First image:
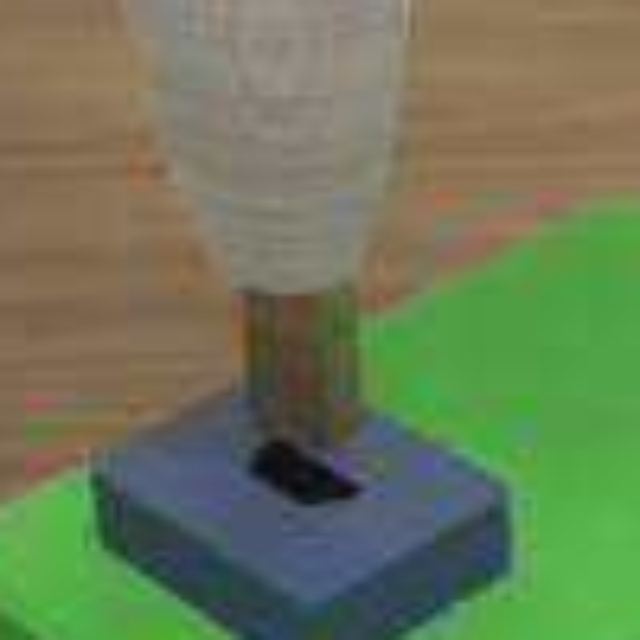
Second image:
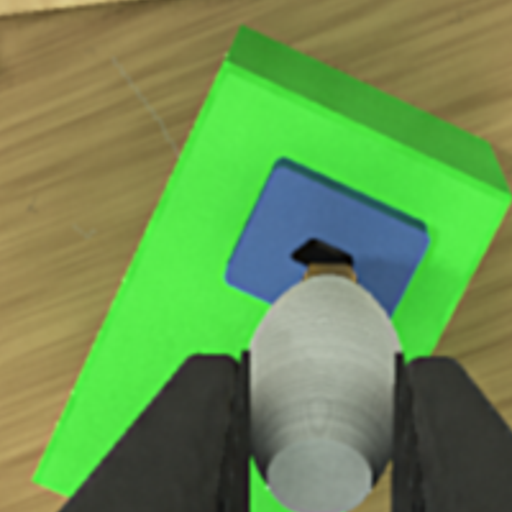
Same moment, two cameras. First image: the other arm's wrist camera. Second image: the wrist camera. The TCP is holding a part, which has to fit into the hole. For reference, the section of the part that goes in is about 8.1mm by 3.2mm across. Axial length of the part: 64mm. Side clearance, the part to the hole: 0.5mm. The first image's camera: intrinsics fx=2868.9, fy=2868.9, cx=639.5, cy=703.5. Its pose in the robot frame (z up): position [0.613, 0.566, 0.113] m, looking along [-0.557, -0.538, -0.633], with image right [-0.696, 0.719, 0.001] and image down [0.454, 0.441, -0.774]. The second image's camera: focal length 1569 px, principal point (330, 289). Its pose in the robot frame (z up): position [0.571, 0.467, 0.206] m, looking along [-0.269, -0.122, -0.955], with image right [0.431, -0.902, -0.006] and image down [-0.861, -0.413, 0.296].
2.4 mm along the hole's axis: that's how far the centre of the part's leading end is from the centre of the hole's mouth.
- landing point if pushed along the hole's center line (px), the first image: (301, 461)
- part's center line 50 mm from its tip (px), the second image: (322, 421)
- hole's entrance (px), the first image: (297, 475)
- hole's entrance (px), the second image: (326, 259)
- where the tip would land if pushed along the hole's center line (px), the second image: (329, 271)
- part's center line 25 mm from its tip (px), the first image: (271, 76)
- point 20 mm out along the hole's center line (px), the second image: (325, 305)
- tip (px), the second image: (329, 276)
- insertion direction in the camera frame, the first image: [0.00, 0.77, 0.63]
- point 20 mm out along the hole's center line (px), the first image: (273, 201)
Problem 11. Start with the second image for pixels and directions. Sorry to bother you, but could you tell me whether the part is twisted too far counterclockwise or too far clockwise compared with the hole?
Counterclockwise
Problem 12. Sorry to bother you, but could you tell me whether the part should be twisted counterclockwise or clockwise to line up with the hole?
Clockwise
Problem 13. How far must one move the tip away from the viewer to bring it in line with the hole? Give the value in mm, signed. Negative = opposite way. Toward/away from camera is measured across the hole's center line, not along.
-1.6
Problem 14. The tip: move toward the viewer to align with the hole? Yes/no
yes
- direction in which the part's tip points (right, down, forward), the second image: [0.01, -0.30, 0.95]
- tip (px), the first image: (298, 430)
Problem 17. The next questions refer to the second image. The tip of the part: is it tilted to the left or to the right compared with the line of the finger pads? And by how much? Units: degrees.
right, 1°
